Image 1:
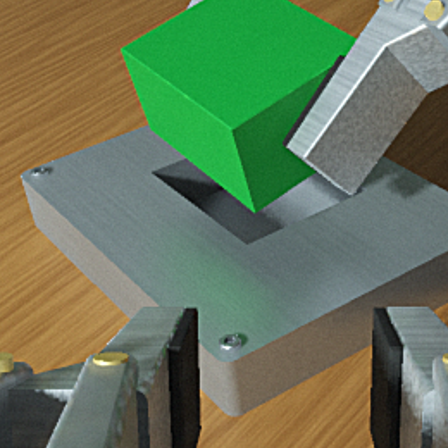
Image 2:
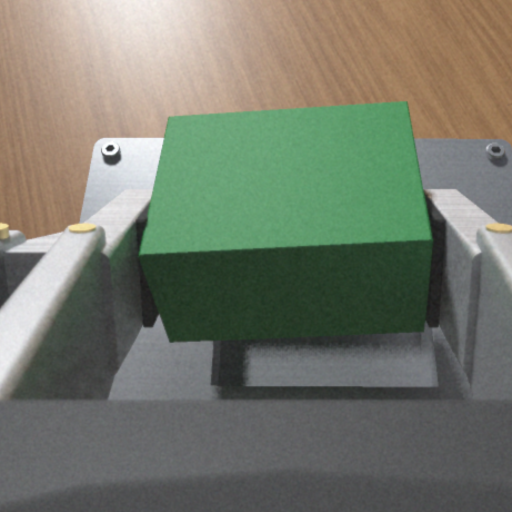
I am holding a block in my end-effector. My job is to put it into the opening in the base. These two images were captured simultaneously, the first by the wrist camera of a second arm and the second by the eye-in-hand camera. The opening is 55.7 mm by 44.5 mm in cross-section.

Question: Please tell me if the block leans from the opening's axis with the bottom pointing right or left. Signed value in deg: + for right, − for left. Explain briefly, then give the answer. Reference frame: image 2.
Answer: Bottom at (295, 262)
20 mm back along its center line: (288, 200)
If it were straight, that would be at (296, 215)
The difference has a component of 8.8 px left
At about 4.66 px/mm, that's 8.8 / 4.66 = 1.9 mm
Its rear end leans asin(1.9 / 20) = 5° that way, so its bottom points right
Final answer: +5

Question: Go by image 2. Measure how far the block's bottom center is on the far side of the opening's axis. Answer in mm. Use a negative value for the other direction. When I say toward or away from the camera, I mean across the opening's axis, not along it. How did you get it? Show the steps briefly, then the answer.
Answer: Image 2: bottom at (295, 262), opening at (322, 304)
Image 1: bottom at (260, 131), opening at (255, 180)
Let g be the gap along the axis, d the offset away from image 2's camera, and s the offset to the right in image 2
s ≈ -7.2 mm
In image 2 it looks 9.3 mm out along the axis: 0.45 g + 0.89 d + 0.04 s = 9.3
In image 1 it looks 14.0 mm out along the axis: 0.87 g - 0.23 d + 0.44 s = 14.0
Solving: g = 19.9 mm, d = 0.7 mm
Final answer: +0.7

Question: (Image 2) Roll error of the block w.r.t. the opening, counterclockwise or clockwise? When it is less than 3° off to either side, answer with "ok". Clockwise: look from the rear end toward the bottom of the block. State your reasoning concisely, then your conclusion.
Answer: Across its bottom, its midline runs from (181, 268) to (412, 256)
Matched to the opening, that would run from (181, 267) to (412, 257)
So it's rolled about 0°
Final answer: ok

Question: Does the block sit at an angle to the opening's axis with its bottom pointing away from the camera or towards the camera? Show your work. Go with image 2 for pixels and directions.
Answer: If it were straight, the block would be seen about 30° from end-on
It's seen about 42° from end-on
Its rear end leans 42 - 30 = 12° away from the camera, so its bottom points towards the camera
Final answer: towards

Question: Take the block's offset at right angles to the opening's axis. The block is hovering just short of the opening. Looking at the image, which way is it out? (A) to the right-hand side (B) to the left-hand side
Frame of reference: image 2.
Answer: B
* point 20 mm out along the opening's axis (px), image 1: (249, 121)
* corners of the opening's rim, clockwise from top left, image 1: (150, 172), (263, 127), (367, 189), (246, 244)
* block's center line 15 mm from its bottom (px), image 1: (249, 88)
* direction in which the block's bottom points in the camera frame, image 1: [0.19, 0.58, 0.79]
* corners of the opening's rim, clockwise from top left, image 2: (220, 232), (421, 232), (438, 386), (210, 385)
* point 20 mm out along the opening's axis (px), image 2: (325, 266)
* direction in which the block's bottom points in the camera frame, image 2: [0.08, 0.68, 0.73]
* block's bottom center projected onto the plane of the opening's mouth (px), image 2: (295, 300)
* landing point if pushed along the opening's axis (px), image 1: (265, 190)

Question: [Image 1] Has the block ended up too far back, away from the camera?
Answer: No

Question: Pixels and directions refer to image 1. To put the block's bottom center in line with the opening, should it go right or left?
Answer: left

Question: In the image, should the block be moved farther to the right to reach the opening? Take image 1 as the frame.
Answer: No

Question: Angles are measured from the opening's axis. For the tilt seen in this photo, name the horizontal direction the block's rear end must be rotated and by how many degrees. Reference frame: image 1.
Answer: Right, 7°

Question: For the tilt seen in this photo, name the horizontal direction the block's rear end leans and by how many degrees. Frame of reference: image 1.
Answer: Left, 7°
